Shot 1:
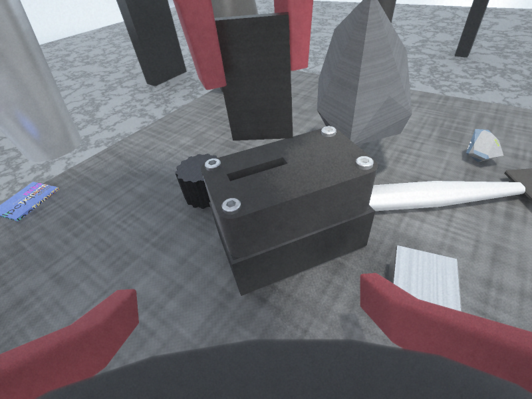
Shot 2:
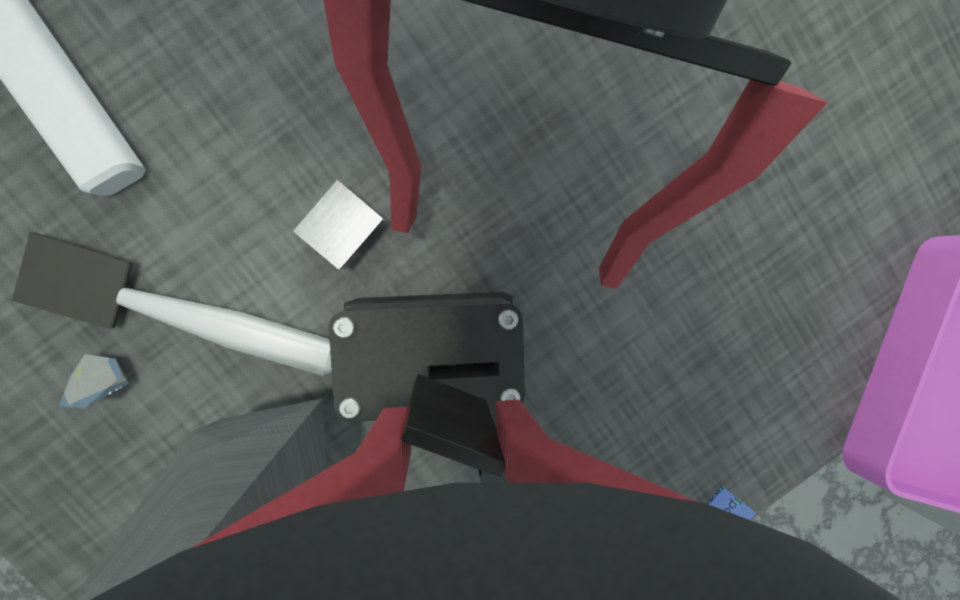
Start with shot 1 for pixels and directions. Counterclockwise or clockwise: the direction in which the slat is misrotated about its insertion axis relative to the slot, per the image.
clockwise
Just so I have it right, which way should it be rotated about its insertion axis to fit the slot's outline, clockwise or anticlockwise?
Anticlockwise
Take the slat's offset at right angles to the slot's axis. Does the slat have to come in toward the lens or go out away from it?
in
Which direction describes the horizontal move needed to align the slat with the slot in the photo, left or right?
Left
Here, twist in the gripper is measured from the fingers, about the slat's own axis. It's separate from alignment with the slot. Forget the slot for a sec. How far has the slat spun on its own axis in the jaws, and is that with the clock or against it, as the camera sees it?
25.3 degrees with the clock
